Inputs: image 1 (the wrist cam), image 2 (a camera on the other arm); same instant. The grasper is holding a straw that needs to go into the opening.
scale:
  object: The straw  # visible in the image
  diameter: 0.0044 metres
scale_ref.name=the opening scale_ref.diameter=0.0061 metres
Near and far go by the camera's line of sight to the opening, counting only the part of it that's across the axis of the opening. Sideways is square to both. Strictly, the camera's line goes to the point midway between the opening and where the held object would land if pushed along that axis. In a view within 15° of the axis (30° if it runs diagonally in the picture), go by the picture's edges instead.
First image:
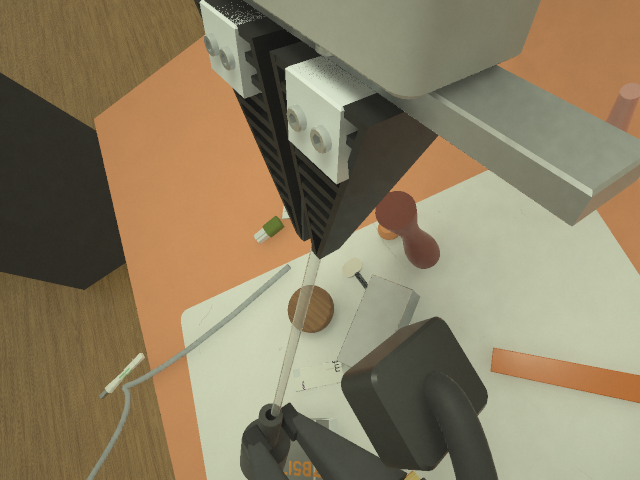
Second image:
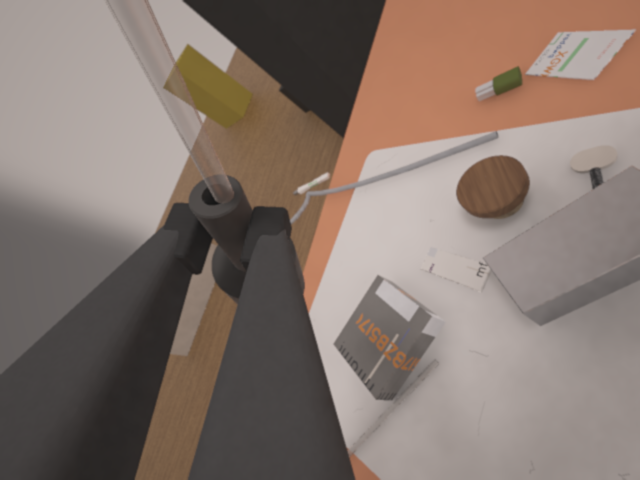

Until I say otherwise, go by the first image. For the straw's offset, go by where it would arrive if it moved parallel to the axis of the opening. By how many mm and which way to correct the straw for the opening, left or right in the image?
1.8 mm left

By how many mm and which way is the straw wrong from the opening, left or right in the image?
1.8 mm right

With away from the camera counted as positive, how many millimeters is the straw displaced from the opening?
1.4 mm

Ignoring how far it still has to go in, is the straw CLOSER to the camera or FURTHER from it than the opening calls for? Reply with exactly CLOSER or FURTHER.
FURTHER

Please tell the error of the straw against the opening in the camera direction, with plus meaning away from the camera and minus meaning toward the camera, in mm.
+1.4 mm

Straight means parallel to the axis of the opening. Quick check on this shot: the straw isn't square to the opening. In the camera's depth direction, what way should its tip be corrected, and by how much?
Away from the camera, 2°

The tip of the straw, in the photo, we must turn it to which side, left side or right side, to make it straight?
right
